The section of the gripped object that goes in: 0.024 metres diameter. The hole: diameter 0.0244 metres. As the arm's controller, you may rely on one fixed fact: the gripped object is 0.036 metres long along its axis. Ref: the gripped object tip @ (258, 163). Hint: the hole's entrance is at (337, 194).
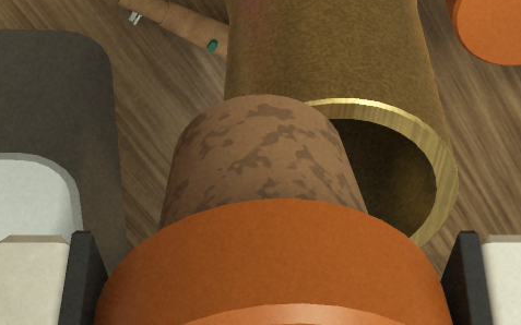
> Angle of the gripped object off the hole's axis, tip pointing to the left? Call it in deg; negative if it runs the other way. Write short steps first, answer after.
Tip at (258, 163)
20 mm back along its center line: (268, 297)
If it were straight, that would be at (255, 302)
The difference has a component of 13.5 px to the right
At about 10.02 px/mm, that's 13.5 / 10.02 = 1.3 mm
Its tail end leans asin(1.3 / 20) = 4° that way, so its tip points to the left
Final answer: +4
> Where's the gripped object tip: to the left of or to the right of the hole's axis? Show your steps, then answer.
Tip at (258, 163), hole at (337, 194)
Gap along the axis ≈ 0.9 mm
Pushed straight in, it lands at (258, 158)
Its miss has a component of 77.3 px to the left
Scale that way ≈ 8.22 px/mm
Offset = 77.3 / 8.22 = 9.4 mm
Final answer: left
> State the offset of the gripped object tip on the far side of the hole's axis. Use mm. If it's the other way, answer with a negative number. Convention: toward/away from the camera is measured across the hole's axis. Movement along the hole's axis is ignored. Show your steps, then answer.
Tip at (258, 163), hole at (337, 194)
Gap along the axis ≈ 0.9 mm
Pushed straight in, it lands at (258, 158)
Its miss has a component of 38.6 px nearer to the camera
Scale that way ≈ 6.04 px/mm
Offset = 38.6 / 6.04 = 6.4 mm
Final answer: -6.4
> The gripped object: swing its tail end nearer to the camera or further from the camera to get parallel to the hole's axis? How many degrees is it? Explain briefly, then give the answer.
If it were straight, the gripped object would be seen about 43° from end-on
It's seen about 41° from end-on
Its tail end leans 43 - 41 = 2° nearer to the camera, so its tip points further from the camera
Final answer: further, 2°
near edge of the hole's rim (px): (337, 118)
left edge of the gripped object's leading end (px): (173, 169)
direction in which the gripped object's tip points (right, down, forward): [-0.07, -0.51, 0.86]
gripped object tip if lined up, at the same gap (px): (337, 199)
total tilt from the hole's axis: 4°
